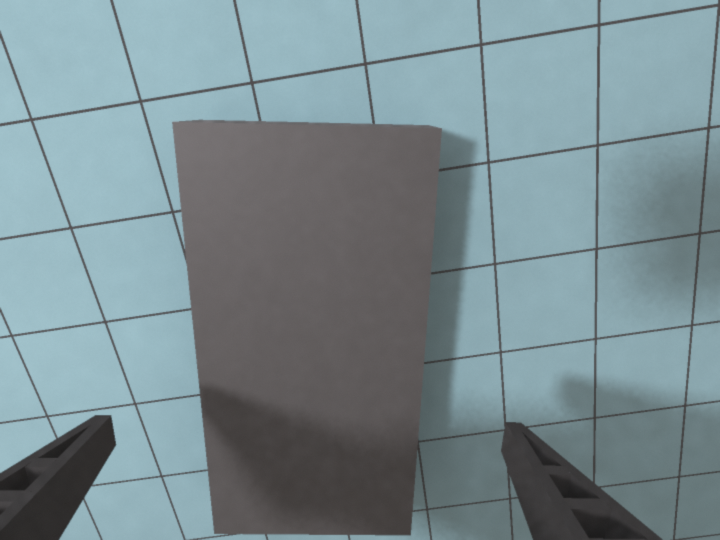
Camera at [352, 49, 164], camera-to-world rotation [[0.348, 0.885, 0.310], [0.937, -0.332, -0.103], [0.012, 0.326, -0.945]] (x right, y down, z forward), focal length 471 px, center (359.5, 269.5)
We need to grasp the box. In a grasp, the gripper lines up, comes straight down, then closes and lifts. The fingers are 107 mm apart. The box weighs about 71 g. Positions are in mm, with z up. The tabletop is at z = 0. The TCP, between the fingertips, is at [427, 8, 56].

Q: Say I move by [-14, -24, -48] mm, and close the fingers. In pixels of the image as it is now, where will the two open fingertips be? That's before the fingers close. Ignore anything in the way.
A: [98, 335] and [390, 341]

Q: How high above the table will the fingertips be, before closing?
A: 8 mm

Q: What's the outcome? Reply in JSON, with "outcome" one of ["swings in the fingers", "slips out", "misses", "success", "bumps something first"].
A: {"outcome": "bumps something first"}
